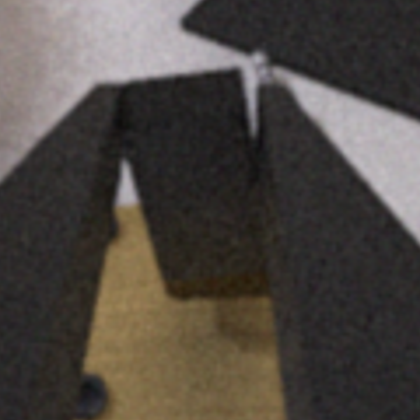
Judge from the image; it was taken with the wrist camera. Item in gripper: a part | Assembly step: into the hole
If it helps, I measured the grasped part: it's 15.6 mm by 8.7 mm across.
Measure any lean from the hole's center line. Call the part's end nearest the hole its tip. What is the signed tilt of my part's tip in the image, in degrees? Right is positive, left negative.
7.3°
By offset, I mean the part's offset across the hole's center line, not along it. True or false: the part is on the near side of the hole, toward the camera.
True
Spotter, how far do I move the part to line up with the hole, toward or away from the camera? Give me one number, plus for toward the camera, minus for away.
-5 mm
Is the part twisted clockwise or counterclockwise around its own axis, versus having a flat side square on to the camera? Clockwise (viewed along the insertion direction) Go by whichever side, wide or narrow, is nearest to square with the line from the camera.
Clockwise
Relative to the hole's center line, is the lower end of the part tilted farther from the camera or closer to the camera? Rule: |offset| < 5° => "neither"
neither
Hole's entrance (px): [229, 259]
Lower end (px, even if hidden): [217, 252]
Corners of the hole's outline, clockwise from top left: [163, 226], [291, 221], [301, 295], [162, 301]
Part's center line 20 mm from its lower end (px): [193, 153]
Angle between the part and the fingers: 67.2°
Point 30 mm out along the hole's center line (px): [225, 112]
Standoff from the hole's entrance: 8 mm
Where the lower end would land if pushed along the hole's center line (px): [218, 289]
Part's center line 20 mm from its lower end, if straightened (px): [213, 151]
